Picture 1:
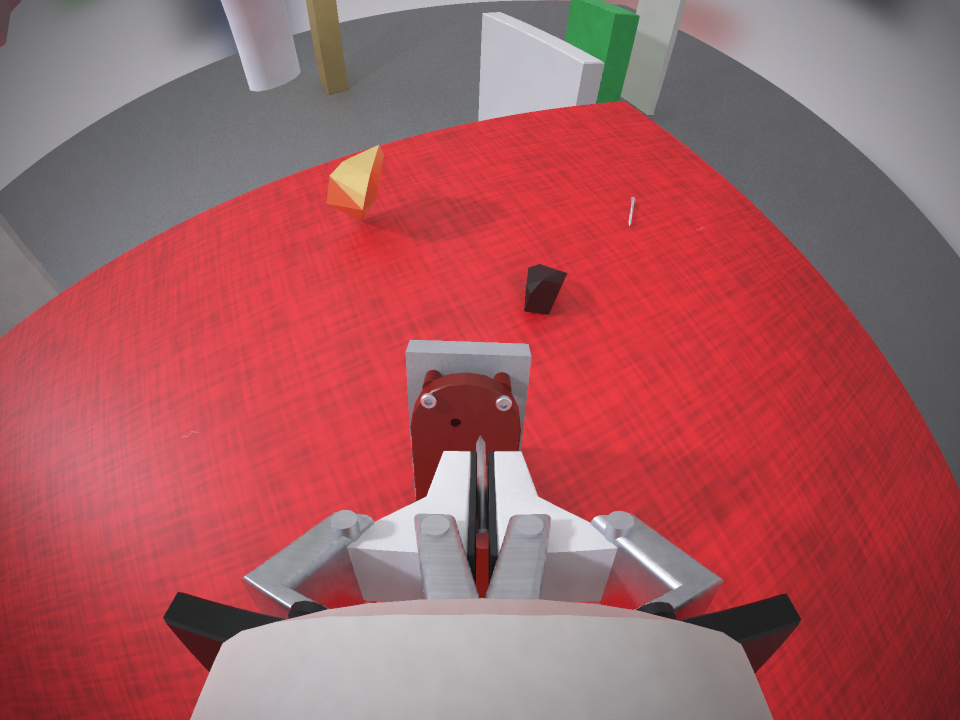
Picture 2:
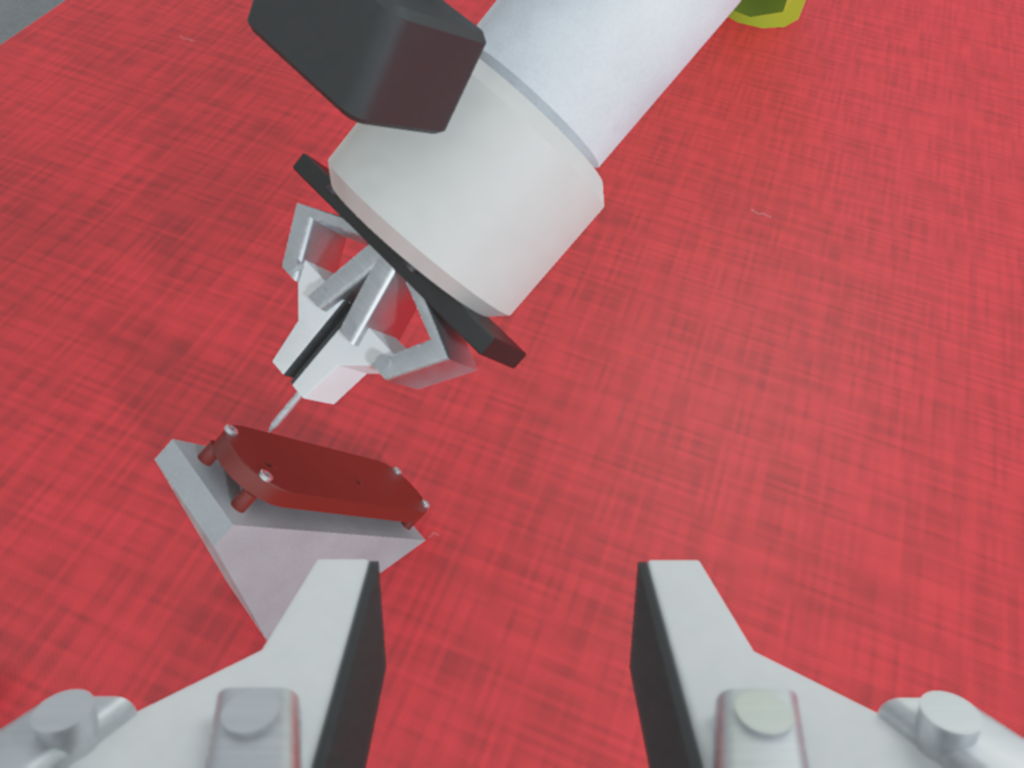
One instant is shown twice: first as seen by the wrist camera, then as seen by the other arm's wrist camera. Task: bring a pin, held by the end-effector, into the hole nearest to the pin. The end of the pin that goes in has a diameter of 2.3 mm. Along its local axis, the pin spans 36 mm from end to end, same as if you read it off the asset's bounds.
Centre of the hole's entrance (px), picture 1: x=455, y=422
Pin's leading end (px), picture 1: x=480, y=435
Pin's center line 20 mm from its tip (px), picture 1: x=481, y=487
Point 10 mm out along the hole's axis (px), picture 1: x=453, y=445
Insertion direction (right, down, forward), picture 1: [-0.01, -0.45, 0.89]
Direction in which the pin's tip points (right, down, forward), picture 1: [-0.02, -0.42, 0.91]
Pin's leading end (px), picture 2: x=268, y=432
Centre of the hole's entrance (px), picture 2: x=267, y=463
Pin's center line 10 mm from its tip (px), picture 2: x=288, y=407
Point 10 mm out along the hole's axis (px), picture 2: x=288, y=439
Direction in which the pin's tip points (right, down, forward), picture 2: [-0.65, 0.75, 0.10]
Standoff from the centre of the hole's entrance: 6.6 mm
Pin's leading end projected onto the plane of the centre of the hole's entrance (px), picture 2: x=254, y=448
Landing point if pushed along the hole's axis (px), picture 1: x=480, y=421

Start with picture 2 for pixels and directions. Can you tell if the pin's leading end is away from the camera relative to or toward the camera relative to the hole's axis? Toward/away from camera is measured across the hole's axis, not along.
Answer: Away

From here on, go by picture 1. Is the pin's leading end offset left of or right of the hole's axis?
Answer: Right
